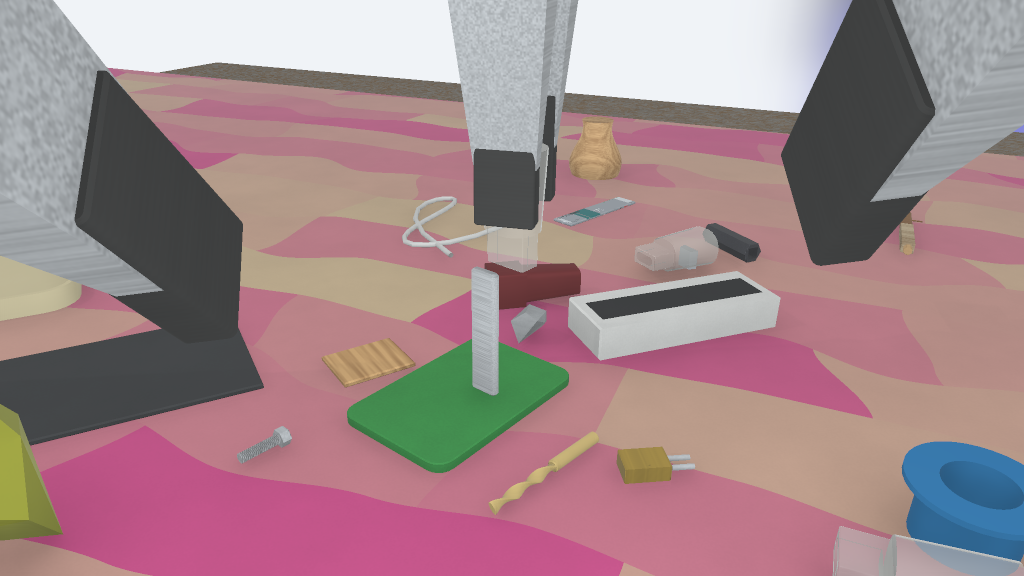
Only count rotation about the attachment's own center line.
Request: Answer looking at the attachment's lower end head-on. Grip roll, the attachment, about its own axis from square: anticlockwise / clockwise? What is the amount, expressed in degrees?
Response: anticlockwise, 27°
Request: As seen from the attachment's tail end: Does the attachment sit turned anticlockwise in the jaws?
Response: no
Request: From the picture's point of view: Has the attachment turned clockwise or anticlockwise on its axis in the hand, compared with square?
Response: clockwise
